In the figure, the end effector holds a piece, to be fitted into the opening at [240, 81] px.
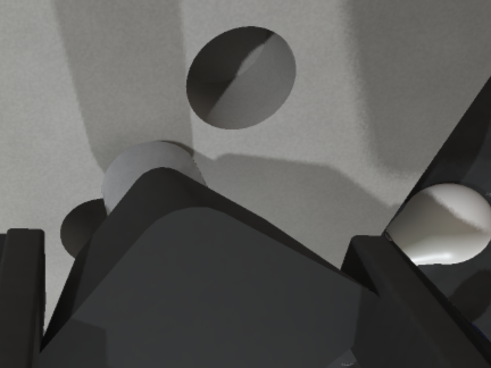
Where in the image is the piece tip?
[149, 182]
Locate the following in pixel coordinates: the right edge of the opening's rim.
[295, 62]
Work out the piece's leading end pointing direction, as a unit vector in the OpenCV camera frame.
[-0.15, -0.63, 0.76]
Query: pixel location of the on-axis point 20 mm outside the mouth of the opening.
[262, 124]
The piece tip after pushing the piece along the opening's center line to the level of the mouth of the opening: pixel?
[148, 175]
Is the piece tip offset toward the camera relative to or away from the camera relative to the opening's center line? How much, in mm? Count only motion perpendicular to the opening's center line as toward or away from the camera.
away, 17 mm
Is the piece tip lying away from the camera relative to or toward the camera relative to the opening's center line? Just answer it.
away
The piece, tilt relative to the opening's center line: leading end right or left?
left
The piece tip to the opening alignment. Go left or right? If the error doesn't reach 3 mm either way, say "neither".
right
